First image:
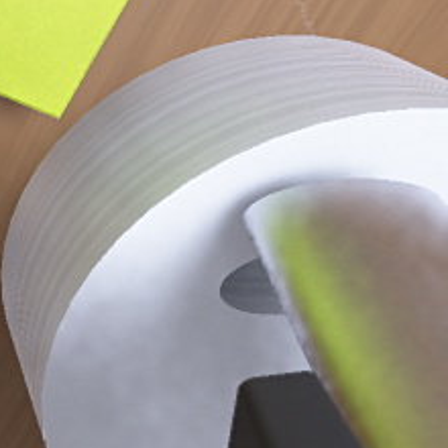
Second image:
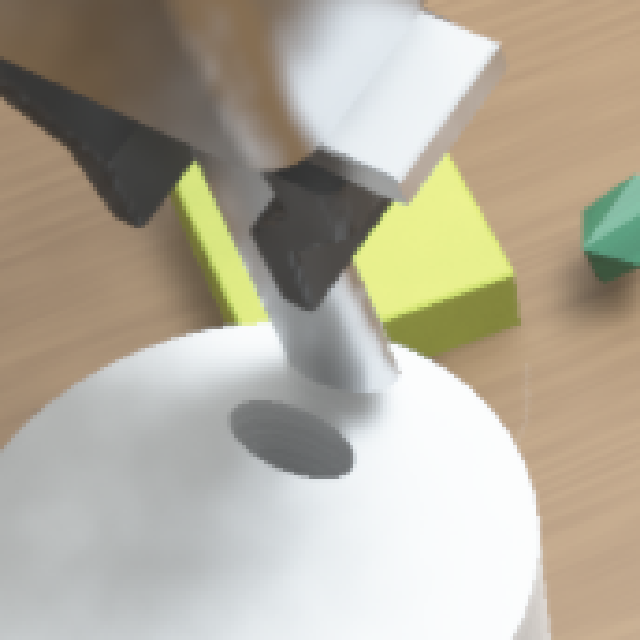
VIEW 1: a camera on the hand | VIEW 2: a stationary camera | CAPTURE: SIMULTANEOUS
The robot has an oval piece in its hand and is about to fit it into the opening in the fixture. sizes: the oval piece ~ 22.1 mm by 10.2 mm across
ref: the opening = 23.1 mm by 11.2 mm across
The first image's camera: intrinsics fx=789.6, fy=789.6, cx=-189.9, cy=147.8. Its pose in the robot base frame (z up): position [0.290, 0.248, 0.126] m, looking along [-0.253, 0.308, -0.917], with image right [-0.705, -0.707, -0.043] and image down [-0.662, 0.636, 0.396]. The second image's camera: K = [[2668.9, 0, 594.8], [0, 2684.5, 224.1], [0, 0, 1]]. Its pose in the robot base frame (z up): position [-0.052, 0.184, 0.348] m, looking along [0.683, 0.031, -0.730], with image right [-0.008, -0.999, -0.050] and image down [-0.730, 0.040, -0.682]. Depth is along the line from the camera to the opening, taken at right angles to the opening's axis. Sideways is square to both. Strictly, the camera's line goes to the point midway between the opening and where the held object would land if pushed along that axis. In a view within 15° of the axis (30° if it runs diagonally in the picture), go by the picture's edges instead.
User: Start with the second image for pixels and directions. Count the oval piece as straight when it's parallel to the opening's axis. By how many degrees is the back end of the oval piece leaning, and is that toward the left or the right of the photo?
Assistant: 10°, toward the left.
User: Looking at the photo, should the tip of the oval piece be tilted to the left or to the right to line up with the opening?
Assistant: To the left.
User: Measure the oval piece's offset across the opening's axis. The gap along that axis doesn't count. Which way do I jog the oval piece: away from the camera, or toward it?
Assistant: toward
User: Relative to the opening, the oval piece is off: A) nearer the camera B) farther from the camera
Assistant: B
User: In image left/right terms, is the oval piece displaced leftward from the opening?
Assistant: No
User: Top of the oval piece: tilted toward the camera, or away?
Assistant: Away
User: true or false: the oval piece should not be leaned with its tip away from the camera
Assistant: false
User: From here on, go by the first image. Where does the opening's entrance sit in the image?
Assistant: (306, 279)
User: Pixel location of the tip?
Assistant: (340, 214)
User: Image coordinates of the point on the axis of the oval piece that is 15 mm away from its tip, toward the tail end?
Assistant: (391, 289)
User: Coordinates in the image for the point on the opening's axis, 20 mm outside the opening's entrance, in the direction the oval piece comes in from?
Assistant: (400, 375)
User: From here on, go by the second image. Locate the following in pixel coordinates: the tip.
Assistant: (342, 361)
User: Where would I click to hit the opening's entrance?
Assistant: (291, 439)
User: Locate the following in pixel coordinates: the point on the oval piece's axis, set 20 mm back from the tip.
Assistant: (302, 271)
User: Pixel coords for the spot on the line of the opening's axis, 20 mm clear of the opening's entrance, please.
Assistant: (273, 354)
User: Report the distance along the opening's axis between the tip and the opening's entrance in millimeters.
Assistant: 5.4 mm
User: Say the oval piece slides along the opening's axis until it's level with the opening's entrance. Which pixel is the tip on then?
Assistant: (346, 384)
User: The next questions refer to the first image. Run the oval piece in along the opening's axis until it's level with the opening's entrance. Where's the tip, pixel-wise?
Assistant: (317, 194)
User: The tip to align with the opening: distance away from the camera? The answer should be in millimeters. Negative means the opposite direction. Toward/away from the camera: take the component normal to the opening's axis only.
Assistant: 9.7
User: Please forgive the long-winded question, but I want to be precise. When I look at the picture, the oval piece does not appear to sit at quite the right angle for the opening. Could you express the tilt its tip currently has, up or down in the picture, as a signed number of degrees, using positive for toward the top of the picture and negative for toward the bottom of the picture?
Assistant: +10°
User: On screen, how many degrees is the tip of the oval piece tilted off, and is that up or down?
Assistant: 10°, up
